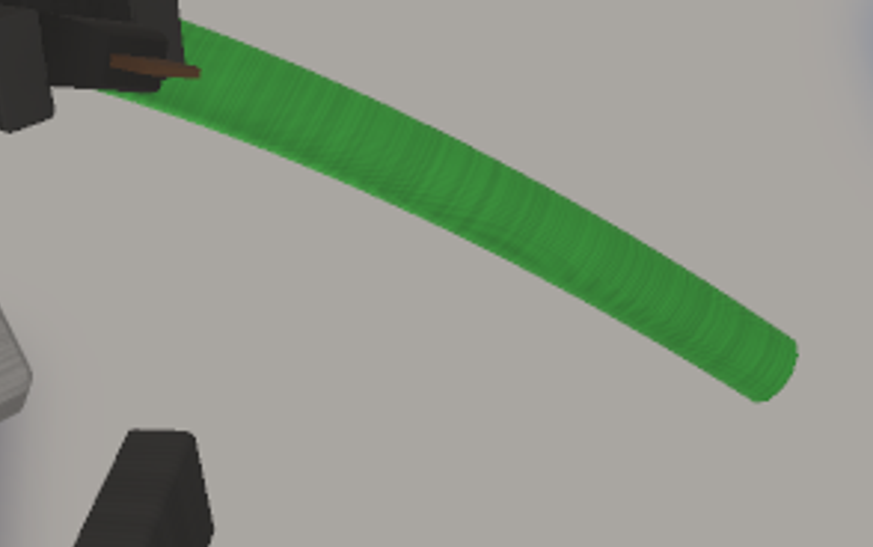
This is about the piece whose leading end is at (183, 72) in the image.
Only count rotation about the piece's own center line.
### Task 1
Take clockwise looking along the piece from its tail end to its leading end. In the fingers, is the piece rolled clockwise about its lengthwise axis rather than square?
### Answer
no
